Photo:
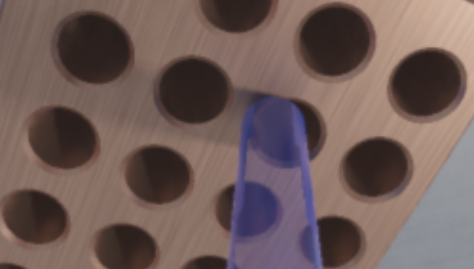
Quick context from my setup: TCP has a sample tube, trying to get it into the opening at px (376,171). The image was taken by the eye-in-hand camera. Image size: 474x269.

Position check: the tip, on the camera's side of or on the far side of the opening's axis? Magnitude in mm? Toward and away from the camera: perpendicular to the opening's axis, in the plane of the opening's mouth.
camera's side, 17.4 mm

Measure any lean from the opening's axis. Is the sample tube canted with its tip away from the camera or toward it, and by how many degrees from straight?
Tip away from the camera, 5°

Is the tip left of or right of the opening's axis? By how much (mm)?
left, 22.0 mm

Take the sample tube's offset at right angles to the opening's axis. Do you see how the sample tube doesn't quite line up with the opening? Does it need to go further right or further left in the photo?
It needs to go further right.

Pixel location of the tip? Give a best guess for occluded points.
[272, 125]

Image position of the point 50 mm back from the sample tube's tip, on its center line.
[274, 222]

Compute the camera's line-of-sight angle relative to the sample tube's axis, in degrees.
19°

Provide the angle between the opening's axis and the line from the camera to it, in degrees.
29°

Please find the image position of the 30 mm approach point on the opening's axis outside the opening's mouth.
[396, 237]

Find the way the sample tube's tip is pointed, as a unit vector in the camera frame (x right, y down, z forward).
[0.00, -0.45, 0.89]

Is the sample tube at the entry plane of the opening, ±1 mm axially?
yes

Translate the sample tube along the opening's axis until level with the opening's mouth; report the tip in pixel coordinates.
[272, 124]
